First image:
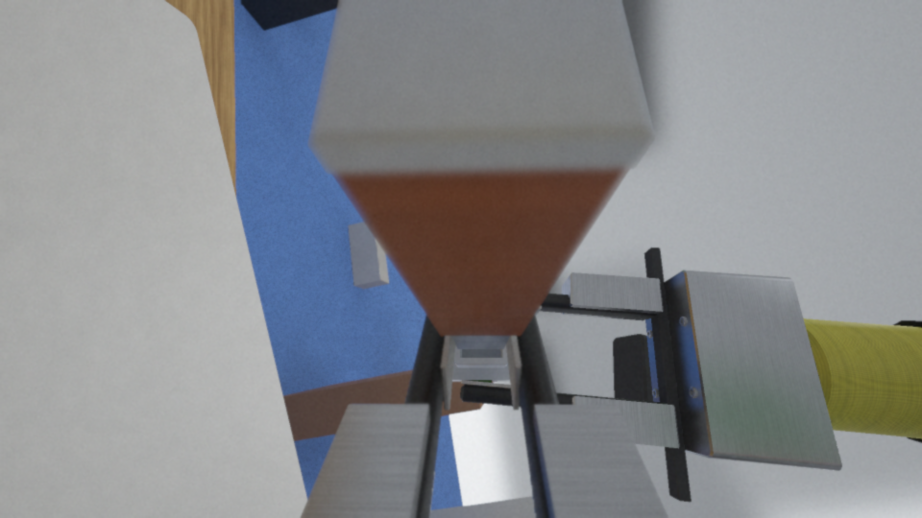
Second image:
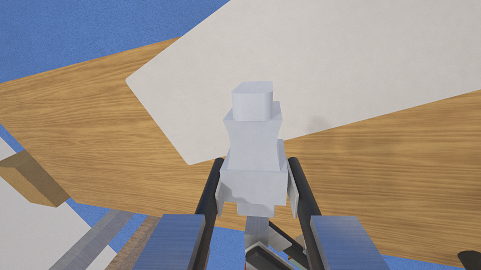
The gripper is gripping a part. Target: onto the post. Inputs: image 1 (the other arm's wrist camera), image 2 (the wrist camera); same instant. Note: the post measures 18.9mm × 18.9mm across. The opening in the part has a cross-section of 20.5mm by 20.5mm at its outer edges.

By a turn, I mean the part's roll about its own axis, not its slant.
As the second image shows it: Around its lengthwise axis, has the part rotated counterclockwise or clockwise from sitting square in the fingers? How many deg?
5° clockwise
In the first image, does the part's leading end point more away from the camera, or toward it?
Toward
